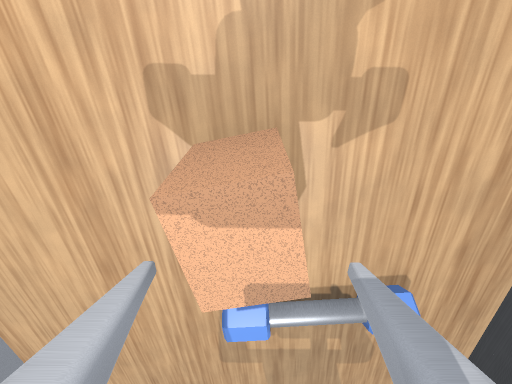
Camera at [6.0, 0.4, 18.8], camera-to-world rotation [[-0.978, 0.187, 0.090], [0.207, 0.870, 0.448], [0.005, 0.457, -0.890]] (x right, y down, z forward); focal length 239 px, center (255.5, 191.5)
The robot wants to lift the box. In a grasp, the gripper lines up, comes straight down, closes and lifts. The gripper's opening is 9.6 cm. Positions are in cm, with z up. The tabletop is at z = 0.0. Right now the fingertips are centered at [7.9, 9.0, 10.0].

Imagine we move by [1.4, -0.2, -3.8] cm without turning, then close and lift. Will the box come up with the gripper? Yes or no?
Yes

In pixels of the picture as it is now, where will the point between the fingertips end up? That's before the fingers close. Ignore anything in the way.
[231, 224]

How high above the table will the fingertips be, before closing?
6.2 cm
